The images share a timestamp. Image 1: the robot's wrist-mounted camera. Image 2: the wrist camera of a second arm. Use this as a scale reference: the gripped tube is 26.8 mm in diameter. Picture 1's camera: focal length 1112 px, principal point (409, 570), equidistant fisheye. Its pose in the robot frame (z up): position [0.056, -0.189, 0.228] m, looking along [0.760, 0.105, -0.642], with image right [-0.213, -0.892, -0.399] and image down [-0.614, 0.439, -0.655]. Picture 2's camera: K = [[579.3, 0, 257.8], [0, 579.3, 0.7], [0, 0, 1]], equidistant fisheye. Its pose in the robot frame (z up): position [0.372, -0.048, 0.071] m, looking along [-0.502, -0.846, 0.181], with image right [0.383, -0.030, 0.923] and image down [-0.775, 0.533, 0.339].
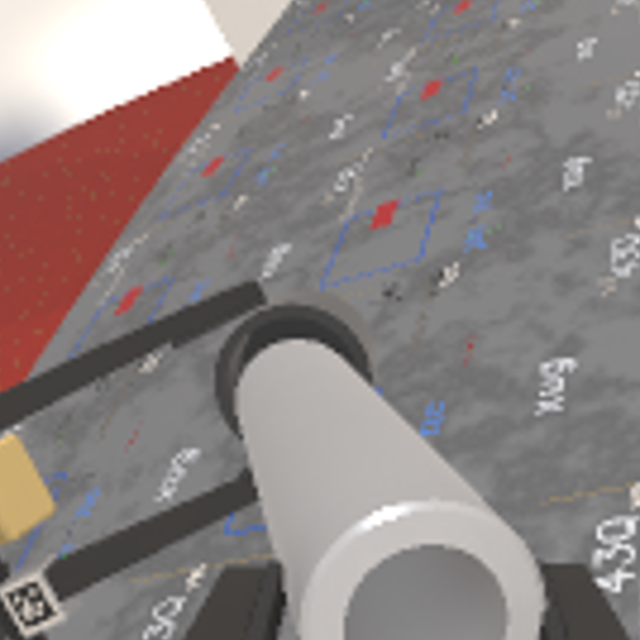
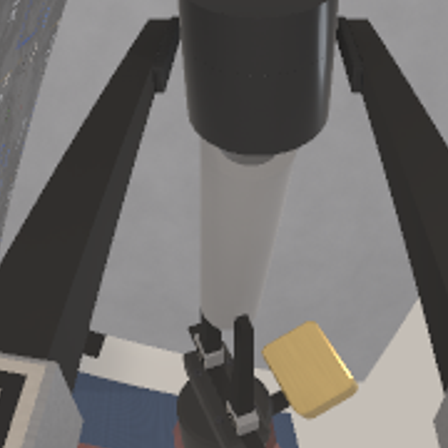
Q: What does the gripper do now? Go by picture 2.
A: Tilt the gripped tube's back end 4.5° right and 10.3° toward the camera, pivoting on its tip. Shift the gripped tube 2.4 mm right and 1.4 mm toward the camera. Then push it straight in.
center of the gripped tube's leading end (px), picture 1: (297, 400)
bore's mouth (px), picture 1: (292, 383)
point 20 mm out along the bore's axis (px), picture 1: (283, 399)
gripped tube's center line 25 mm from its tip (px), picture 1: (310, 423)
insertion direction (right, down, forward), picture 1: [0.00, -0.33, 0.94]
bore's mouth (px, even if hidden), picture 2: (258, 106)
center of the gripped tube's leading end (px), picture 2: (249, 138)
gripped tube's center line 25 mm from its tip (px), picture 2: (243, 186)
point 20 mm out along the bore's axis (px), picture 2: (258, 160)
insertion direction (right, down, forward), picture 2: [0.00, -0.87, -0.50]
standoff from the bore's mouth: 12.9 mm
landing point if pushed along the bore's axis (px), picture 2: (248, 102)
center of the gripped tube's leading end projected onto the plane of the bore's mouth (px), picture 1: (302, 390)

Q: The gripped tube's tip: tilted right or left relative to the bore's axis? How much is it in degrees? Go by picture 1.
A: left, 11.3°

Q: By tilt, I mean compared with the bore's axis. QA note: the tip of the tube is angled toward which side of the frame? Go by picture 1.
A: Left
